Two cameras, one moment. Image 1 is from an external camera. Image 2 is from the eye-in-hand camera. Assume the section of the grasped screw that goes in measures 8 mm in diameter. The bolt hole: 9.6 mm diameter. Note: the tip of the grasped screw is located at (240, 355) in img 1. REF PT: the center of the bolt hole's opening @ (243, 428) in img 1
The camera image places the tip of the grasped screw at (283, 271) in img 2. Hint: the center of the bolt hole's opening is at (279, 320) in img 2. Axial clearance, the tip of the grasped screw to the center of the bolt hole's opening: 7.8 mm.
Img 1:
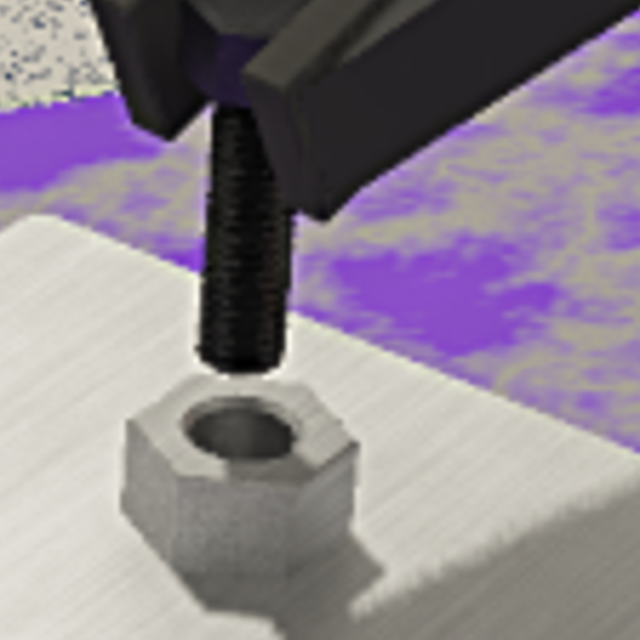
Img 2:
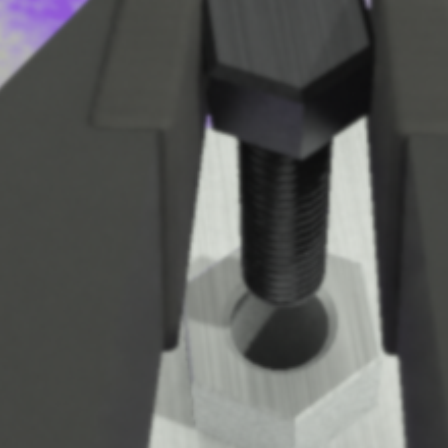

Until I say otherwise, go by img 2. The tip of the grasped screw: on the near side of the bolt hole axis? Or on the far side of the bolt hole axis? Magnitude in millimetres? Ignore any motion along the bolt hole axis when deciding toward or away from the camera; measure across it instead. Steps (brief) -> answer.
Img 2: tip at (283, 271), bolt hole at (279, 320)
Img 1: tip at (240, 355), bolt hole at (243, 428)
Let g be the gap along the axis, d the offset away from img 2's camera, and s the offset to the right in img 2
s ≈ 0.3 mm
In img 2 it looks 4.4 mm out along the axis: 0.48 g + 0.88 d = 4.4
In img 1 it looks 6.4 mm out along the axis: 0.85 g - 0.41 d + 0.34 s = 6.4
Solving: g = 7.8 mm, d = 0.8 mm
So: Far side, 0.8 mm
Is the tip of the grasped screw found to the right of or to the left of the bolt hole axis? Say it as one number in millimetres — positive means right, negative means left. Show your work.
Tip at (283, 271), bolt hole at (279, 320)
Gap along the axis ≈ 7.8 mm
Pushed straight in, it lands at (282, 313)
Its miss has a component of 3.4 px right
Scale that way ≈ 10.49 px/mm
Offset = 3.4 / 10.49 = 0.3 mm
So: 0.3
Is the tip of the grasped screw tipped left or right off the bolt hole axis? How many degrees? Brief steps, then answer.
Tip at (283, 271)
30 mm back along its center line: (286, 69)
If it were straight, that would be at (285, 68)
The difference has a component of 1.1 px right
At about 13.16 px/mm, that's 1.1 / 13.16 = 0.1 mm
Its back end leans asin(0.1 / 30) = 0° that way
So: 0°
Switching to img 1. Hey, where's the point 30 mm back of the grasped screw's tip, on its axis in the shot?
(262, 55)
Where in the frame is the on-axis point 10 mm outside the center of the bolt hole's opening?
(250, 332)
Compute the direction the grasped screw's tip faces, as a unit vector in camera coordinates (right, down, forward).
[-0.10, 0.79, 0.60]
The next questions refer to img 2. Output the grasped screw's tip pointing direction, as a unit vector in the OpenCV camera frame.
[-0.01, 0.65, 0.76]
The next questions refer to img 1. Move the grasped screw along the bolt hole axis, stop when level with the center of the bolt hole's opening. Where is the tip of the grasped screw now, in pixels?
(234, 430)
